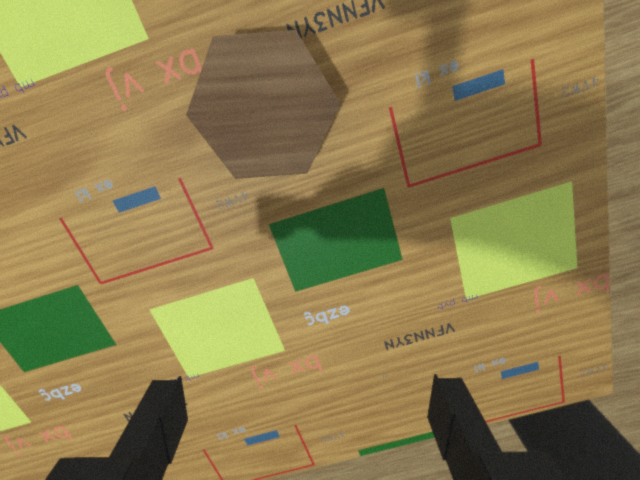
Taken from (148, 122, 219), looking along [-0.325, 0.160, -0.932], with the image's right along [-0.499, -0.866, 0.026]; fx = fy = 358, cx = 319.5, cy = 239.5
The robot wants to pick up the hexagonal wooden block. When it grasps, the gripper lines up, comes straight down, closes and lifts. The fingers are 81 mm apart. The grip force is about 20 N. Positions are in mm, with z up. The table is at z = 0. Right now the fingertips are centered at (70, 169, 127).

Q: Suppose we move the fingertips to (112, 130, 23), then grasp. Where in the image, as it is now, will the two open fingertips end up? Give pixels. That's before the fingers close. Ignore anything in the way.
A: (257, 168) and (405, 170)

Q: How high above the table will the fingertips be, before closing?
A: 23 mm

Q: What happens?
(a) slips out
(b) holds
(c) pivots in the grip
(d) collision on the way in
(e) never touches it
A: d
